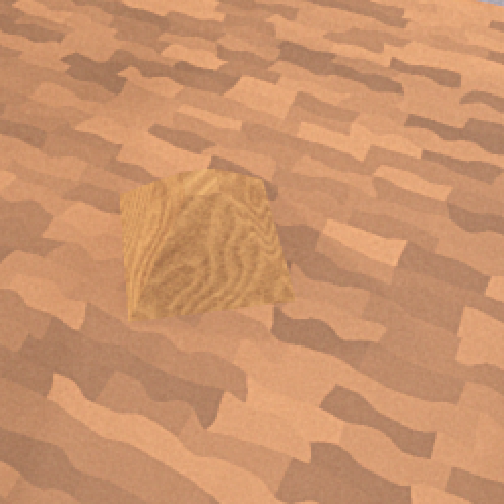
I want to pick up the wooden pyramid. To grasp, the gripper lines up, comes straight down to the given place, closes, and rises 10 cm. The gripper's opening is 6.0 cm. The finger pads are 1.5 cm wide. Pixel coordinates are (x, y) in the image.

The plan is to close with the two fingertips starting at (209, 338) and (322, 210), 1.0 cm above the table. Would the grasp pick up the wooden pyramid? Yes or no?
No
